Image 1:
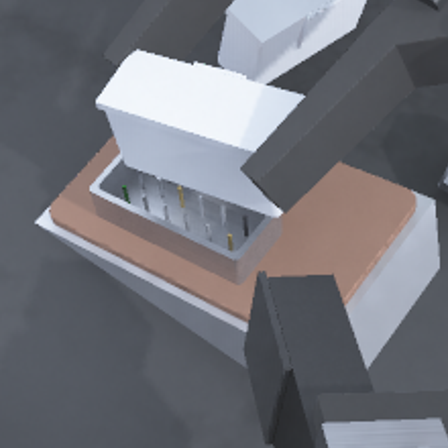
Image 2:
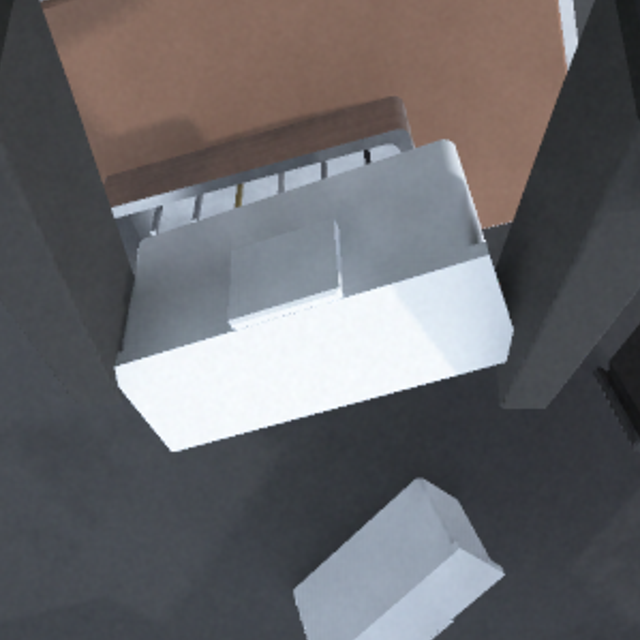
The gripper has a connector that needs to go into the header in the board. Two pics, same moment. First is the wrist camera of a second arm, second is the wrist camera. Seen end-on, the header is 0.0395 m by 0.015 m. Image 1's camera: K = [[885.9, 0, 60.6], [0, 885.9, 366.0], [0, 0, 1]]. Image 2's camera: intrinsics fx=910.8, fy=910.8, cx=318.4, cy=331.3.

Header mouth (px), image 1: (181, 196)
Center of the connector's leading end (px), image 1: (213, 165)
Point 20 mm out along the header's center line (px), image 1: (171, 134)
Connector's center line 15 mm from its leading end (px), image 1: (202, 119)
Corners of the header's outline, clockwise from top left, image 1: (133, 145), (274, 206), (235, 253), (96, 187)
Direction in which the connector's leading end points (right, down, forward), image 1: [0.29, 0.43, 0.86]
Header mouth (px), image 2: (266, 229)
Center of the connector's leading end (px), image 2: (309, 235)
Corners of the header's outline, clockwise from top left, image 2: (104, 220), (398, 141), (424, 238), (150, 307)
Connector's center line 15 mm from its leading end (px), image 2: (312, 323)
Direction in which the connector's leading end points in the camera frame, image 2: [-0.03, -0.71, 0.71]
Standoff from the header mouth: 10 mm
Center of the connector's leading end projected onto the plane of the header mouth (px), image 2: (308, 191)
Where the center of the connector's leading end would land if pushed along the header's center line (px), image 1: (217, 196)
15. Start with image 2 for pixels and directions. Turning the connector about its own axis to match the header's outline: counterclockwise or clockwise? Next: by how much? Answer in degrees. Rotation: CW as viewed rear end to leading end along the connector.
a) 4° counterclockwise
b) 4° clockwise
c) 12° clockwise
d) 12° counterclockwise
b
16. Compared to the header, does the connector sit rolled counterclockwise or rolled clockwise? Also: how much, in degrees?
4° counterclockwise
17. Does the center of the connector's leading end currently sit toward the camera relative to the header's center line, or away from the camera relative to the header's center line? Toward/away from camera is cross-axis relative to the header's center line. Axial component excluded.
Toward
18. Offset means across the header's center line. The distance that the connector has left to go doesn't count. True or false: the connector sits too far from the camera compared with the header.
False
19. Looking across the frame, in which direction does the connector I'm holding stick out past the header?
To the right.
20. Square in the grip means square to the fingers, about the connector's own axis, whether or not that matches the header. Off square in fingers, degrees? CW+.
-22°
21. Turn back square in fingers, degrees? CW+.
+22°
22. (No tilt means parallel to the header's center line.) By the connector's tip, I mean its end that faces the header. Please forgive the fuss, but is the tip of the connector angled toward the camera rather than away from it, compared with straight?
Yes
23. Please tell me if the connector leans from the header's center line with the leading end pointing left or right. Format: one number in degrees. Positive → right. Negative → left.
-1
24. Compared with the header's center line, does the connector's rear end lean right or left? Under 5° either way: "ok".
ok
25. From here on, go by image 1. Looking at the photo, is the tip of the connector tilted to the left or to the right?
To the right.
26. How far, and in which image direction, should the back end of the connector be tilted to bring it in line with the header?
4° to the right
